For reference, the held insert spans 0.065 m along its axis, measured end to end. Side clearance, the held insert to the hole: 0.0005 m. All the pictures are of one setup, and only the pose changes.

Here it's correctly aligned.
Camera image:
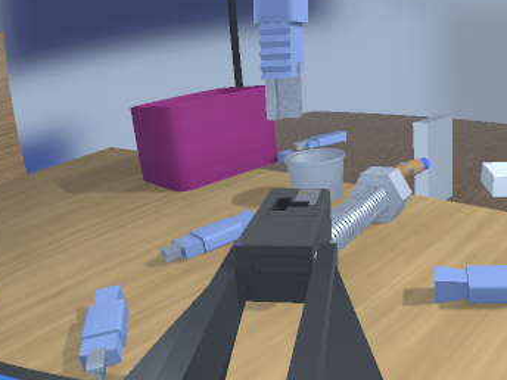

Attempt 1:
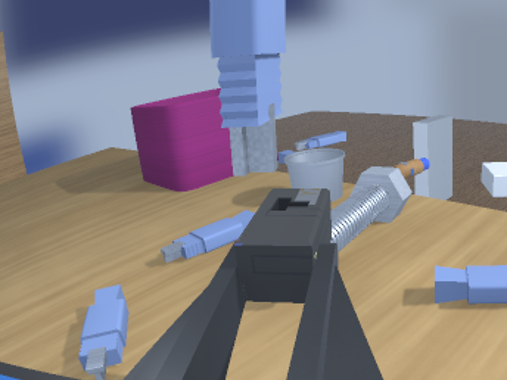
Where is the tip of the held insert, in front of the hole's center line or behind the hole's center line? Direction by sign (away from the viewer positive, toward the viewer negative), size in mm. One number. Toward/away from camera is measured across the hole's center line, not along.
-23.3

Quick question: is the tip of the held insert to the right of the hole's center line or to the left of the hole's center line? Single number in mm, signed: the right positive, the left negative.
-7.1
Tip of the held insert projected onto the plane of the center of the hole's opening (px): (265, 244)

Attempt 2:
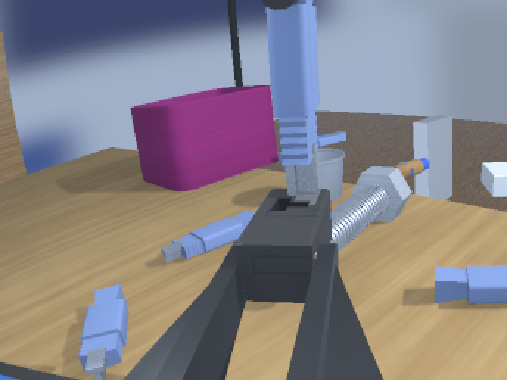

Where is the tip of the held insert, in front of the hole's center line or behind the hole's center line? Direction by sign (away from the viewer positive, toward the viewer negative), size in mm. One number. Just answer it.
9.0

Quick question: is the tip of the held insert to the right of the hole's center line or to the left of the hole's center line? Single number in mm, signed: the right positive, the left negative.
3.8
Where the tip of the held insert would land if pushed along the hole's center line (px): (304, 191)

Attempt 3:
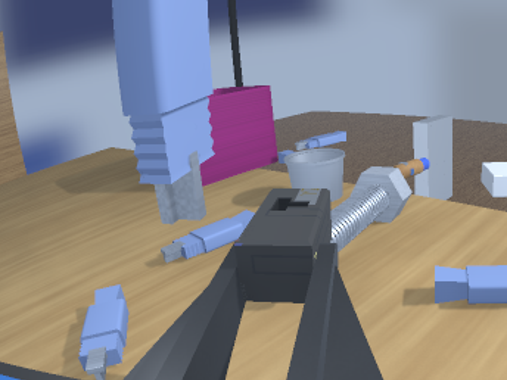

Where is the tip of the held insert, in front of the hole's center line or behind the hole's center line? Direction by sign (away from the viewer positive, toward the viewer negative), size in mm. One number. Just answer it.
-24.5

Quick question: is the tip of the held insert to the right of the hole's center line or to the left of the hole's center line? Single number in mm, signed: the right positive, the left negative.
-24.5
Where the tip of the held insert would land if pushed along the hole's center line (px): (194, 257)
